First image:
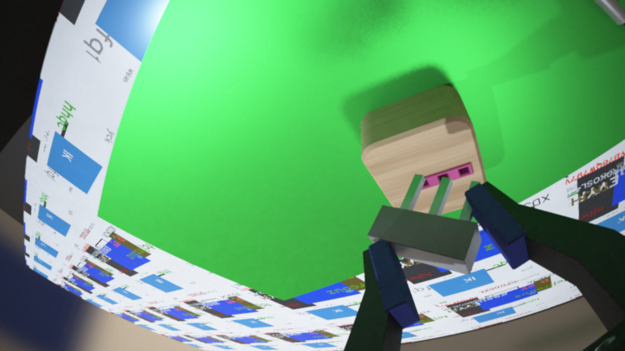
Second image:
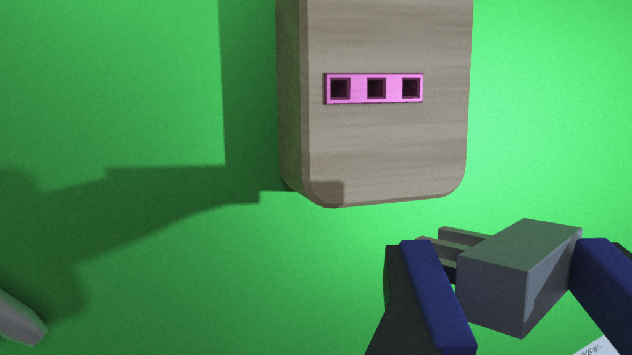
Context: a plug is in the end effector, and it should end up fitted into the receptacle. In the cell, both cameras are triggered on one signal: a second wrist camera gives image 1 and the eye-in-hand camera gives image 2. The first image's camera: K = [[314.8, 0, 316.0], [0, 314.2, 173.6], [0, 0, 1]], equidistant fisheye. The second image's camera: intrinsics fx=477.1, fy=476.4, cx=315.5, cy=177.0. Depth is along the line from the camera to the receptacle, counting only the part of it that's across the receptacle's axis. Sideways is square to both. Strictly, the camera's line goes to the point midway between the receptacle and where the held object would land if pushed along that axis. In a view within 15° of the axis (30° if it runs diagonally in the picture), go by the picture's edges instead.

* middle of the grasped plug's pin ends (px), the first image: (447, 180)
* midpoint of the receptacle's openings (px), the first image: (443, 178)
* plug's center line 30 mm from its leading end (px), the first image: (419, 249)
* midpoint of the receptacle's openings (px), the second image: (376, 88)
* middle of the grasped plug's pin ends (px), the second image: (418, 243)
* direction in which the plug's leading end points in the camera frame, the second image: [-0.75, -0.12, 0.66]
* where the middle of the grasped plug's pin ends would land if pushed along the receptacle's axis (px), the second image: (361, 212)
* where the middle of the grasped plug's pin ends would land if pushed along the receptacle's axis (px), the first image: (432, 124)
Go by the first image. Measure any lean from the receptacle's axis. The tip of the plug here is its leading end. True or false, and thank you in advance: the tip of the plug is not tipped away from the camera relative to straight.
True
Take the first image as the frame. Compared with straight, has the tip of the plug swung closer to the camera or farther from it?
closer
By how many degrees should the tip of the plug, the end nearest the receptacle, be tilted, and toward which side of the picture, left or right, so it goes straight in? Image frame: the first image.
28.5° to the left
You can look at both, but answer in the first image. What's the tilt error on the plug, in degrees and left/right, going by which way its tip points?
28.5° right
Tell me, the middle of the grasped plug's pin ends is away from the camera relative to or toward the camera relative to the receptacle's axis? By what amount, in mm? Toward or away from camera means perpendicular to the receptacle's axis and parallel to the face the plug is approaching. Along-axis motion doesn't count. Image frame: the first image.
toward, 39 mm
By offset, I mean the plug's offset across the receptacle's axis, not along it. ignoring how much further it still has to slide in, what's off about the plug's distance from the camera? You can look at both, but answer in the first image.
it's too close
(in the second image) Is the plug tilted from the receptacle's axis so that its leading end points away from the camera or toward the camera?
toward
